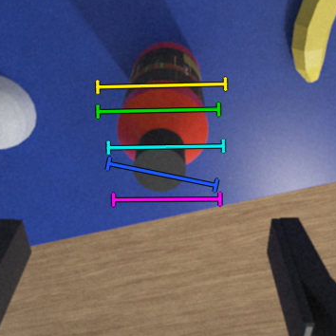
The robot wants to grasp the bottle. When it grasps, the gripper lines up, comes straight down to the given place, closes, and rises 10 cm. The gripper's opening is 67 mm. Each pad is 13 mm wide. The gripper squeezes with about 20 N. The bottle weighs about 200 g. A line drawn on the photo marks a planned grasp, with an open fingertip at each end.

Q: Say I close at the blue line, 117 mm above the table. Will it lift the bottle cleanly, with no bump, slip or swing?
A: No
